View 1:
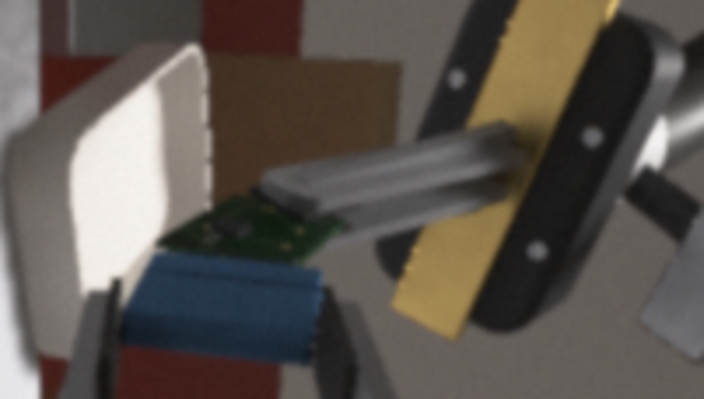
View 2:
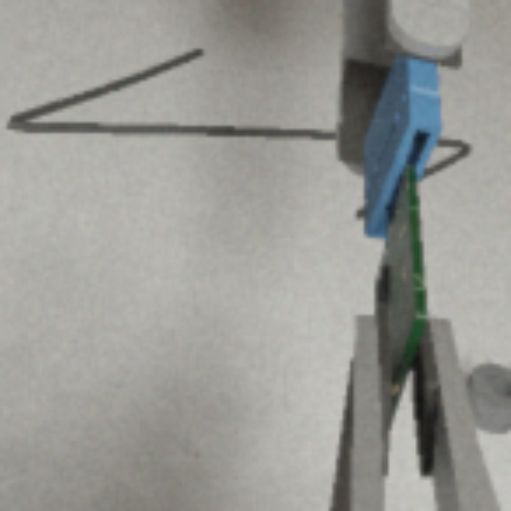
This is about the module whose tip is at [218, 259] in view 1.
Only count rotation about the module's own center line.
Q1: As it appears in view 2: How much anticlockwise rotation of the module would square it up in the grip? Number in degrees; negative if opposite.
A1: 11
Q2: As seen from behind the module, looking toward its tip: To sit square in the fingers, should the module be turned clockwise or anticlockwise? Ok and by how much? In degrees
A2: 11° anticlockwise
